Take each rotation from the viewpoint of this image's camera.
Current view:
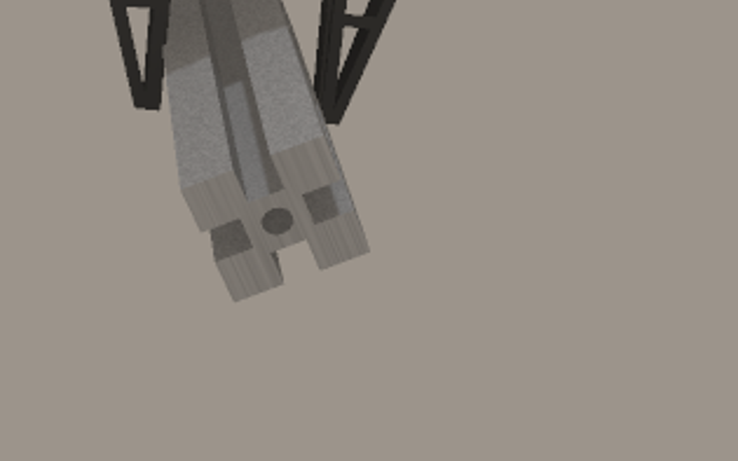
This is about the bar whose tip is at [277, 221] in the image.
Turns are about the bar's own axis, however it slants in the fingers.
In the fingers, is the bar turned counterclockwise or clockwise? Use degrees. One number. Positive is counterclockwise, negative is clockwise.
29.2
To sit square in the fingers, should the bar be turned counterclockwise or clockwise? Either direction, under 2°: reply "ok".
Clockwise
